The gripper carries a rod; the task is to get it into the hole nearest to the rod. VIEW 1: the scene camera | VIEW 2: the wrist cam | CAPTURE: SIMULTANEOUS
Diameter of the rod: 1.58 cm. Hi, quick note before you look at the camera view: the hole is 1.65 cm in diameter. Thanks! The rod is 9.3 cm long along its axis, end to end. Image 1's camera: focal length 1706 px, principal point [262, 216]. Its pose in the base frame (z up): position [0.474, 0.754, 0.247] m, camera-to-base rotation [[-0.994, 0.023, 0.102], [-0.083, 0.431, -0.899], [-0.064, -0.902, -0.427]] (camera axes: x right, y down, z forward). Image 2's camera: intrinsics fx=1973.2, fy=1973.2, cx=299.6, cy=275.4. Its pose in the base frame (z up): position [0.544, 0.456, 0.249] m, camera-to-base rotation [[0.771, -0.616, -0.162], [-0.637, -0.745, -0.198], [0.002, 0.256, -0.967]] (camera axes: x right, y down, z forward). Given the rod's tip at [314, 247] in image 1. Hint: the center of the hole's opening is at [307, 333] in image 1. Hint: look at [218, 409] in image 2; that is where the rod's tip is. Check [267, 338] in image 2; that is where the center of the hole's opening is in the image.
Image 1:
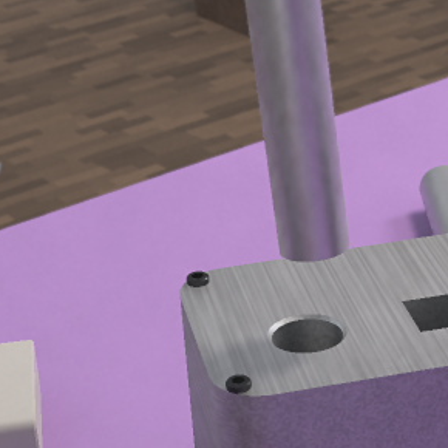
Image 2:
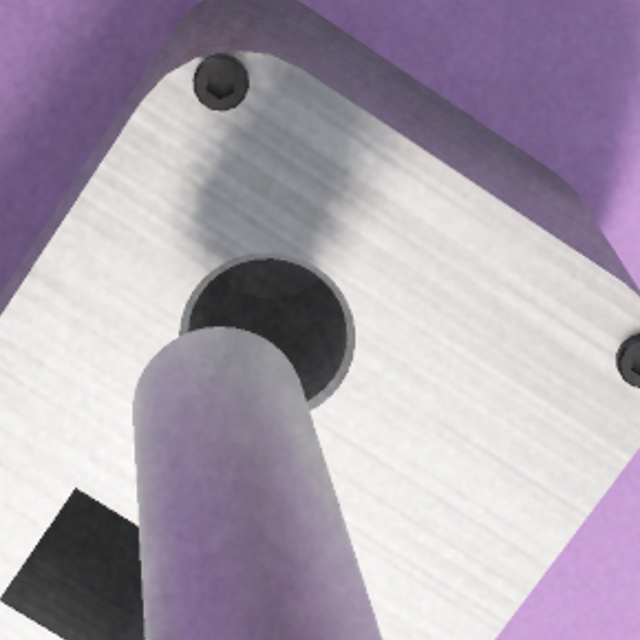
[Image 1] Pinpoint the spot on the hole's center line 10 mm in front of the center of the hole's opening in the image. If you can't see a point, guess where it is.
[304, 294]
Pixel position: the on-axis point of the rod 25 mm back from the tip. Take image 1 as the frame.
[301, 141]
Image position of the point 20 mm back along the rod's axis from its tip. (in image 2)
[233, 489]
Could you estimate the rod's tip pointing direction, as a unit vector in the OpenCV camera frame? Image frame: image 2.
[-0.10, -0.26, 0.96]
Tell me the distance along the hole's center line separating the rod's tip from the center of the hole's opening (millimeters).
23.2
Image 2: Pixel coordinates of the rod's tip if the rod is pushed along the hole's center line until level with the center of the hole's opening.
[227, 336]
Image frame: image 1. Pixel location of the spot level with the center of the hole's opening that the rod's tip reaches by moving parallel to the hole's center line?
[319, 338]
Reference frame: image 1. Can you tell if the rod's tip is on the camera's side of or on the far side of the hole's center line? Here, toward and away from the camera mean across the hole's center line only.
camera's side
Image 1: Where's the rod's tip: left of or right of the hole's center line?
right
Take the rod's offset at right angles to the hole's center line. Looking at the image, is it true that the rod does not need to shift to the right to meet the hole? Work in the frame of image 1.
Yes
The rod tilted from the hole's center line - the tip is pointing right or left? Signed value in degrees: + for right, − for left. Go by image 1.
4
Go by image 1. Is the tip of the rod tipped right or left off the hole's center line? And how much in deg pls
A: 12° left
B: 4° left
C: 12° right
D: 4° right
D
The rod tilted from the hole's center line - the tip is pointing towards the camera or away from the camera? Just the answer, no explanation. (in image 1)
towards
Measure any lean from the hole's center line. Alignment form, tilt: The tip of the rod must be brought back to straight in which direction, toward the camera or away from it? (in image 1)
The tip must be brought back 4° away from the camera.
